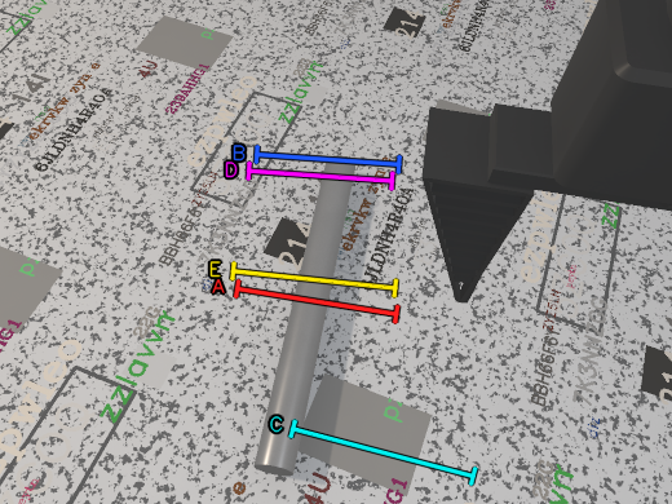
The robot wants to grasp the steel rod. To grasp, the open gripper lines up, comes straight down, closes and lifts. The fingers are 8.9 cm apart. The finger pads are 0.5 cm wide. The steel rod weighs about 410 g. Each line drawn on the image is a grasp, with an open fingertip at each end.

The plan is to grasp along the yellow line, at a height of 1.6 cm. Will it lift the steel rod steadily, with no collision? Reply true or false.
false
